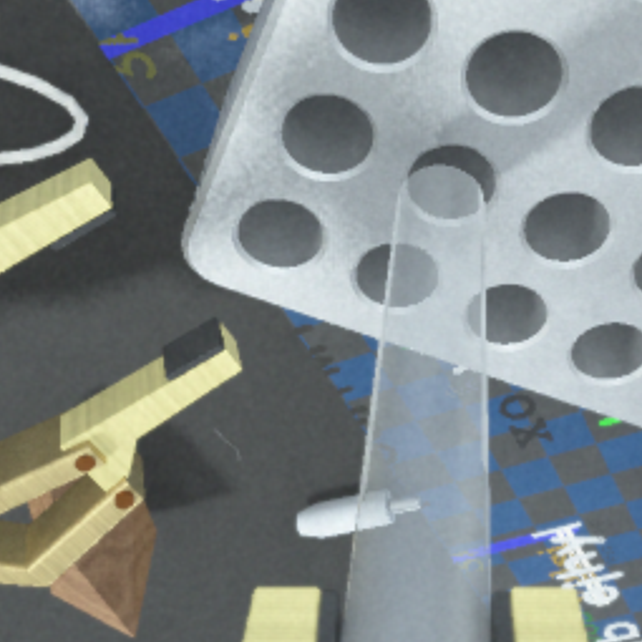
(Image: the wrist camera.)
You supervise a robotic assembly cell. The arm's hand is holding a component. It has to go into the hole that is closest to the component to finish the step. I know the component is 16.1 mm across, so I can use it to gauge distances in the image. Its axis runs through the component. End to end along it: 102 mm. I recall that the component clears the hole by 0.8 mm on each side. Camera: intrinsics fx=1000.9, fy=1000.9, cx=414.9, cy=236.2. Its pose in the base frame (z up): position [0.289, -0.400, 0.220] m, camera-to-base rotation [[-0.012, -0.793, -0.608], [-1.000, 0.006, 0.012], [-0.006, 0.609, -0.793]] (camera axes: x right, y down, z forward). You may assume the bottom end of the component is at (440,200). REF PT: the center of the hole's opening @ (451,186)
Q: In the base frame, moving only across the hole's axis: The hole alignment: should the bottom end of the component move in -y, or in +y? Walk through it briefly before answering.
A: Move right ≈ 2.1 mm, along [0.03, -1.00, 0.00]
Move away from the camera ≈ 4.4 mm, along [-1.00, -0.03, 0.00]
y: 2.1 × -1.0 + 4.4 × -0.03 = -2.2 mm
Answer: -y

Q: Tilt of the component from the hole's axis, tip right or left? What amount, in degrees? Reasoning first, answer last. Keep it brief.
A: Tip at (440,200)
50 mm back along its center line: (431,374)
If it were straight, that would be at (445,399)
The difference has a component of 13.5 px left
At about 6.9 px/mm, that's 13.5 / 6.9 = 2.0 mm
Its back end leans asin(2.0 / 50) = 2° that way, so its tip points right
Answer: 2° right

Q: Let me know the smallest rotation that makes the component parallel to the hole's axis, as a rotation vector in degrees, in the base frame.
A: [2, -6, 0]

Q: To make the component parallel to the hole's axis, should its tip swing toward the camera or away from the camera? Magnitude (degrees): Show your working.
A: Tip at (440,200)
50 mm back along its center line: (431,374)
If it were straight, that would be at (445,399)
The difference has a component of 23.6 px toward the camera
At about 4.84 px/mm, that's 23.6 / 4.84 = 4.9 mm
Its back end leans asin(4.9 / 50) = 6° that way, so its tip points away from the camera
Answer: 6° toward

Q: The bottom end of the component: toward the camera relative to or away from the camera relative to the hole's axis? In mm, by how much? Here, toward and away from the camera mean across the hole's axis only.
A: 4.4 mm toward

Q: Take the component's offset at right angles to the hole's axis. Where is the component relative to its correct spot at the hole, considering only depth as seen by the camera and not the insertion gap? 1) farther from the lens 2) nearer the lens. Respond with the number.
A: 2

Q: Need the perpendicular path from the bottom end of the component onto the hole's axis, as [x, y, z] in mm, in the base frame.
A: [-4.3, -2.3, 0.0]

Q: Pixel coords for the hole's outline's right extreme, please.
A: (496,184)

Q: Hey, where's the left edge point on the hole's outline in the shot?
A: (406,187)

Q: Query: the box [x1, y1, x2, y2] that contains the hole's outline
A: [406, 148, 496, 222]

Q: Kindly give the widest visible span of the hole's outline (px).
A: 89

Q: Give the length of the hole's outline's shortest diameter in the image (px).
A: 73

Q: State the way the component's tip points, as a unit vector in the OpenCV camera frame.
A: [0.05, -0.53, 0.85]

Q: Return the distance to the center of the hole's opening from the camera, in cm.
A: 19.8 cm

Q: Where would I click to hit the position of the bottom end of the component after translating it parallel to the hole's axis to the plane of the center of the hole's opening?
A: (440,168)
